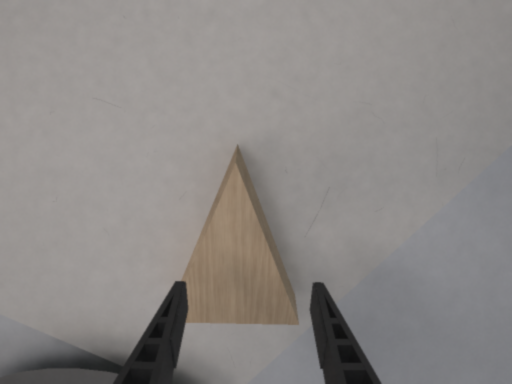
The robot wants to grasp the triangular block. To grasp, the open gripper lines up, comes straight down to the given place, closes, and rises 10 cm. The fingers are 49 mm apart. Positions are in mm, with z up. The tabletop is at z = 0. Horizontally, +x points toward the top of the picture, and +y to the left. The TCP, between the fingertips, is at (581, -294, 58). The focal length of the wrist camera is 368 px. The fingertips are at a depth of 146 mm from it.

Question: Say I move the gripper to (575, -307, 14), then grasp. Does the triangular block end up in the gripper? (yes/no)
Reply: no

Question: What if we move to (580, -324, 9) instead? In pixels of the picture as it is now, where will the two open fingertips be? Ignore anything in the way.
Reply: (259, 229) and (354, 230)

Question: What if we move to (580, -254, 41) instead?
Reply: (100, 269) and (212, 270)
